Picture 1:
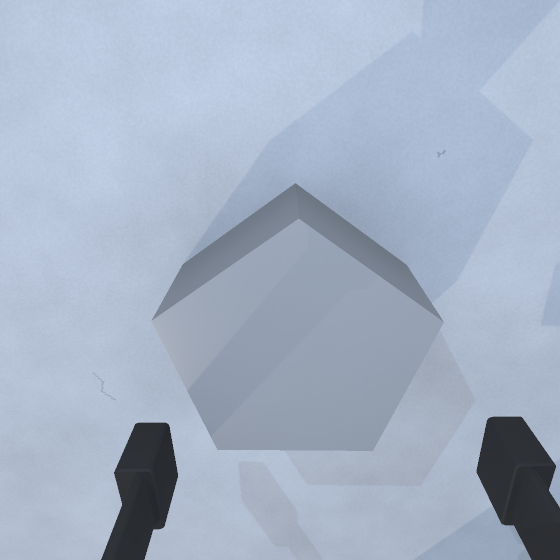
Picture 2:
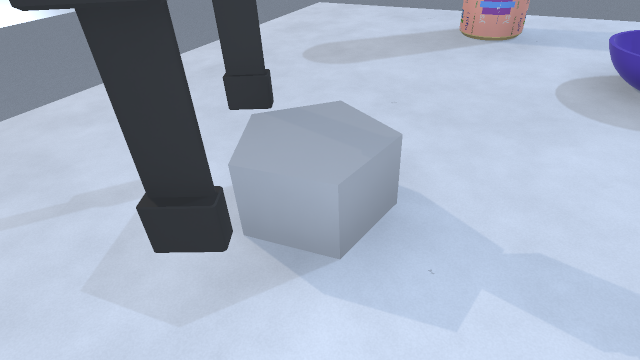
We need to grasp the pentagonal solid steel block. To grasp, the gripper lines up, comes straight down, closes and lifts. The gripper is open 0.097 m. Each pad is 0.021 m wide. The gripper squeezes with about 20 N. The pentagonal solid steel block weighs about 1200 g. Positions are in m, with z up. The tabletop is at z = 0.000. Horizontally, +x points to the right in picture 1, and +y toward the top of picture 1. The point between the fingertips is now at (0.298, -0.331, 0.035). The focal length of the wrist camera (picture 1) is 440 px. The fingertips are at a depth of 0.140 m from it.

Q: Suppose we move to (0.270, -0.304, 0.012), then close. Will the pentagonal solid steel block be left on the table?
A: Yes

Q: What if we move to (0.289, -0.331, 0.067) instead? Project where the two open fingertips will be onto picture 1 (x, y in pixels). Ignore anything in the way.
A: (108, 547) and (496, 544)

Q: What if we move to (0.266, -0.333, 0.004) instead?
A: (110, 390) and (361, 386)

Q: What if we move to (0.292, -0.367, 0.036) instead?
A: (167, 528) and (445, 525)

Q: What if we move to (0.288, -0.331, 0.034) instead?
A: (144, 448) and (448, 443)

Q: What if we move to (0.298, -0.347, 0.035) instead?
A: (178, 485) and (471, 481)
